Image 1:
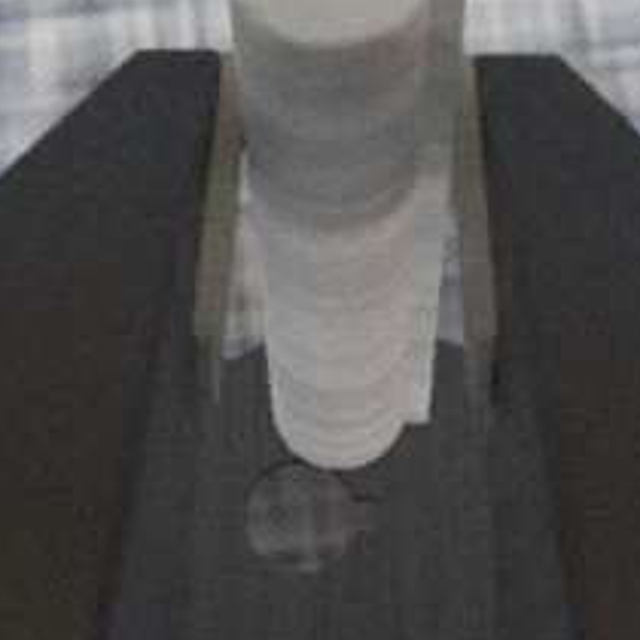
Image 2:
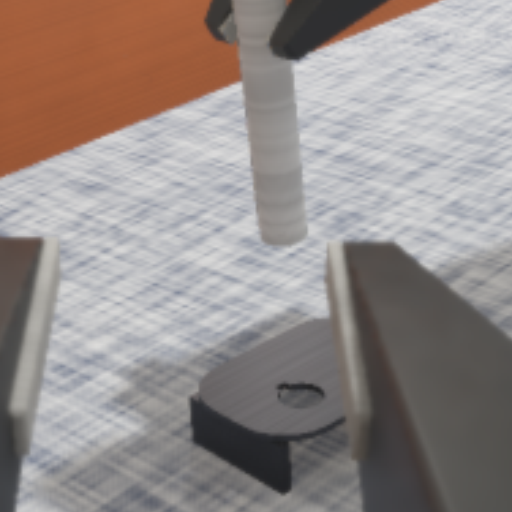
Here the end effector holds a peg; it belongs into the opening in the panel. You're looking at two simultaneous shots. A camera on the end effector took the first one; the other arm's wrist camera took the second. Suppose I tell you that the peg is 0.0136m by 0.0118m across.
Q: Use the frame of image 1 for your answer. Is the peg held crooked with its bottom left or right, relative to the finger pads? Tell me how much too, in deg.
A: Right, 1°

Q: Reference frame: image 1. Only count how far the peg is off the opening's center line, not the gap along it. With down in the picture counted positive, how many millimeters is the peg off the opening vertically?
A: -1 mm

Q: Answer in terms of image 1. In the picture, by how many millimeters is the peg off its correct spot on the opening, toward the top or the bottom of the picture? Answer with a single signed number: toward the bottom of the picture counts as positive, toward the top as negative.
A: -1 mm

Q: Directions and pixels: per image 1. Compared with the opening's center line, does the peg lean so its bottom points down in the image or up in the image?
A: Down

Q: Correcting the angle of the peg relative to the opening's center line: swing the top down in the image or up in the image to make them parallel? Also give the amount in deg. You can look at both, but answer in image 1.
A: Down, 6°
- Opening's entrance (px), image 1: [300, 514]
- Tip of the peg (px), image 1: [339, 406]
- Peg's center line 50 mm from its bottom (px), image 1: [333, 147]
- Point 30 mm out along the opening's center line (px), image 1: [295, 452]
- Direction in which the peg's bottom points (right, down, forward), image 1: [0.00, 0.46, 0.89]
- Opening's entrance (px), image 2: [301, 395]
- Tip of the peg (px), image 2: [284, 235]
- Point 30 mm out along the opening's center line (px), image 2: [299, 294]
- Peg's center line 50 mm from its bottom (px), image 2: [264, 43]
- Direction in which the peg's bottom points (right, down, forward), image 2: [0.12, 0.84, 0.53]
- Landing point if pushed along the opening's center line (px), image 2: [288, 390]
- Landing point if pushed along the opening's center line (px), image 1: [339, 508]
